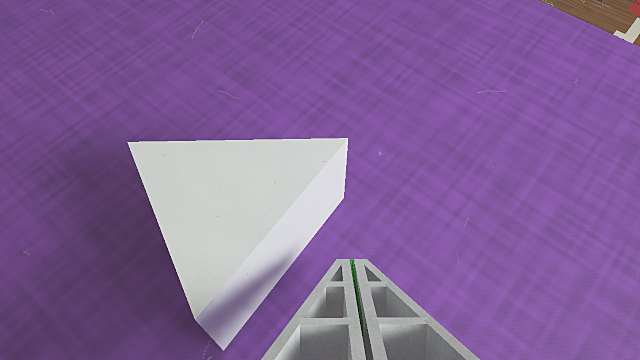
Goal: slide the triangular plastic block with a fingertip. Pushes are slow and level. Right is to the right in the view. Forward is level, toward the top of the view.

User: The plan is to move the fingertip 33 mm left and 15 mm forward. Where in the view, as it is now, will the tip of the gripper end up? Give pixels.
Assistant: (260, 231)

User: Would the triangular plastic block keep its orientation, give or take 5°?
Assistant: Yes.

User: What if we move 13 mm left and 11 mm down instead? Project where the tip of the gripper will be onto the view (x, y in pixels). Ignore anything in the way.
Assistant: (315, 280)

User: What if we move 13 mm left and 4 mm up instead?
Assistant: (314, 265)

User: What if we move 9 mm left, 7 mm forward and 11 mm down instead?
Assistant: (325, 263)

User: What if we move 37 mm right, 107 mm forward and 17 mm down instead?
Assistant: (415, 77)

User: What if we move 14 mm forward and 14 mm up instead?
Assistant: (352, 217)
